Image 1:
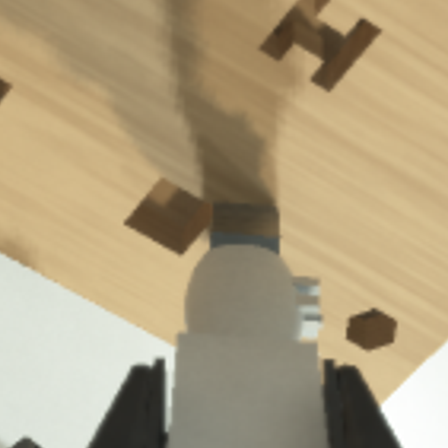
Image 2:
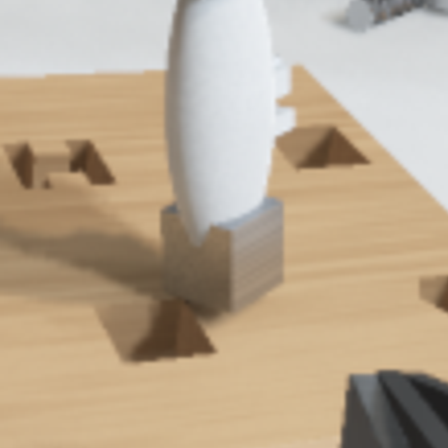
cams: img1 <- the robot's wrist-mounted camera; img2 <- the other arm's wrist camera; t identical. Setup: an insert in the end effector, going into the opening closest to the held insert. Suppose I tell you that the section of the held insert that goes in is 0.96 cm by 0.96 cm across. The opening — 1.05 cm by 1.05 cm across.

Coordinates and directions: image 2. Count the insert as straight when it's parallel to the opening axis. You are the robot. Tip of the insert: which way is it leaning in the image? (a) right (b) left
a
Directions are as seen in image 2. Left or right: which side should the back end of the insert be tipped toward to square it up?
Right
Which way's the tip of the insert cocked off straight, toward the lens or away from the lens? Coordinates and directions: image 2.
Toward
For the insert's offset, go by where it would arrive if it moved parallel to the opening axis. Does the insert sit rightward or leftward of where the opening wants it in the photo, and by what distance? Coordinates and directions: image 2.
Rightward, 7 mm
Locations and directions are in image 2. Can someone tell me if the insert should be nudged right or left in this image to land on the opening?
It should be nudged left.
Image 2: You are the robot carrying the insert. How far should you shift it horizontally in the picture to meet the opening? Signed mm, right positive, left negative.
-7 mm
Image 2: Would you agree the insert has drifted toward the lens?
No
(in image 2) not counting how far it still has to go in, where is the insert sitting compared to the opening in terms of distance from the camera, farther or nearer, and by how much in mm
farther, 8 mm
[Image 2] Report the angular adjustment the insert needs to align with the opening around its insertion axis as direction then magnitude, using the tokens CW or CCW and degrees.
CW 30
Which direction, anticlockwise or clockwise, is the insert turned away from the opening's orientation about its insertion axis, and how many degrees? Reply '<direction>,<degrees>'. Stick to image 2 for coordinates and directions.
anticlockwise,30
